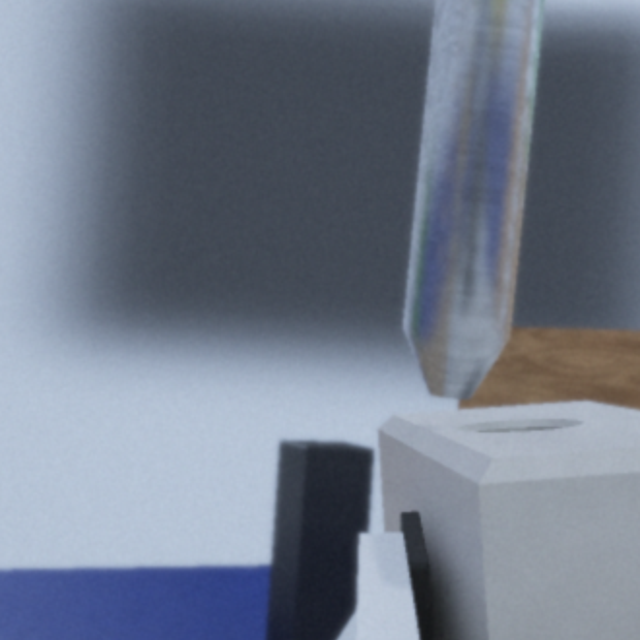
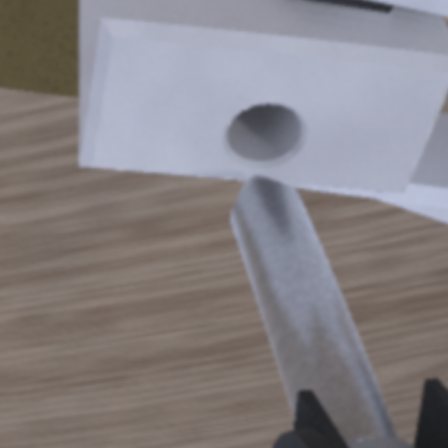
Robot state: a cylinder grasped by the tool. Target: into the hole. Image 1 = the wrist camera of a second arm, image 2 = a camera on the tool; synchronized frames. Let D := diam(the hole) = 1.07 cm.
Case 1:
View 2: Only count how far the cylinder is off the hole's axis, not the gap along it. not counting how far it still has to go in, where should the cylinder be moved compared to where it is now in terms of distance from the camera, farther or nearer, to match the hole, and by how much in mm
nearer, 6.0 mm
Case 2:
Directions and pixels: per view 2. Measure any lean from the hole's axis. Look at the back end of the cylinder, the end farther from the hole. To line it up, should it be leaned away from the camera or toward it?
Away
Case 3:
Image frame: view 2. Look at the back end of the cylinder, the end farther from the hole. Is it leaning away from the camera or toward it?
Toward it
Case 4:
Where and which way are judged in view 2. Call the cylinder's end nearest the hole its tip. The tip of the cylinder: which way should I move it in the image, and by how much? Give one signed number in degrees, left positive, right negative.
-7.2°
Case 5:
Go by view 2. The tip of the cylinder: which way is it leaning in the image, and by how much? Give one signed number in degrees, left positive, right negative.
7.2°
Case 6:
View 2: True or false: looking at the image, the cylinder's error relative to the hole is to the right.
False
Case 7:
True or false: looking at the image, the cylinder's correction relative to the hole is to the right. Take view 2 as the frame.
True
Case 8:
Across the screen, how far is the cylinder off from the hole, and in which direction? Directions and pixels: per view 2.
2.6 mm to the left
